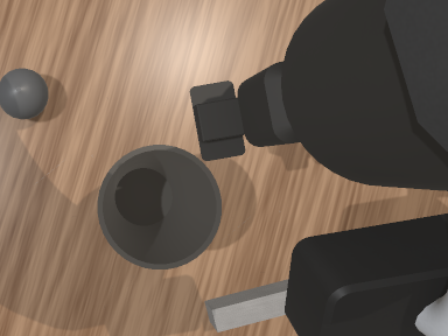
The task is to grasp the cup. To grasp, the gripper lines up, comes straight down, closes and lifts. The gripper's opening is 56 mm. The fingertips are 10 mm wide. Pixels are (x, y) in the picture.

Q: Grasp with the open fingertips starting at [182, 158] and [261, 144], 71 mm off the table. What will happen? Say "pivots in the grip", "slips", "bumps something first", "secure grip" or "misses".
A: bumps something first
